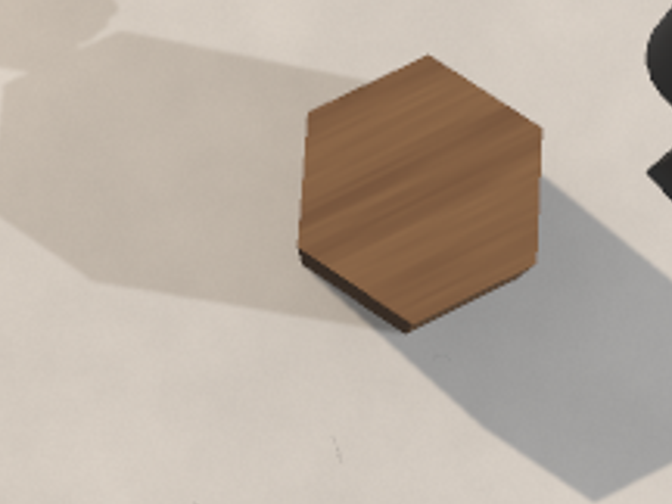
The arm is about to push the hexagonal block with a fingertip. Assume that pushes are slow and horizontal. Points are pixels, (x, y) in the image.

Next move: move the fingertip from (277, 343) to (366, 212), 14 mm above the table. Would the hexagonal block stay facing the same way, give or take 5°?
No.
